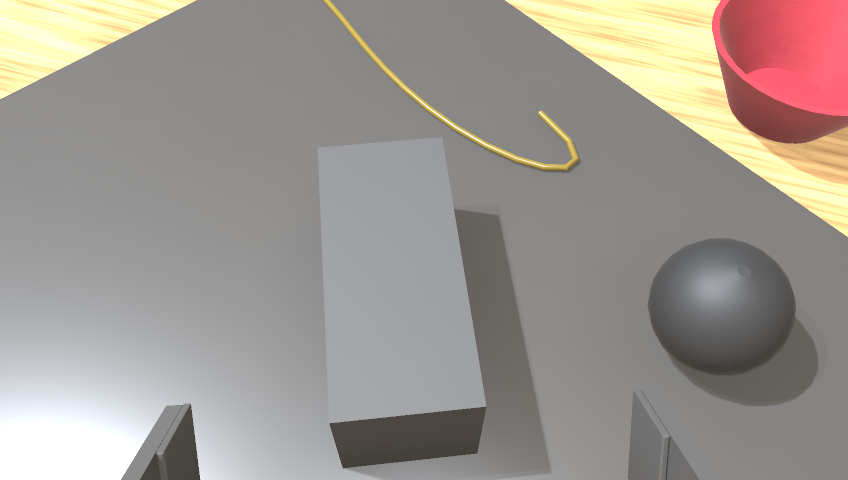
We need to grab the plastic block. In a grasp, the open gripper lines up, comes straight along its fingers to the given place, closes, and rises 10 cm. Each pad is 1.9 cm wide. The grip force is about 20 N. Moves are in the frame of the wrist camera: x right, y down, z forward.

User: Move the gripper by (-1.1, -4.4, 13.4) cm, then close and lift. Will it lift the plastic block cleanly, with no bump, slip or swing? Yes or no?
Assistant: No
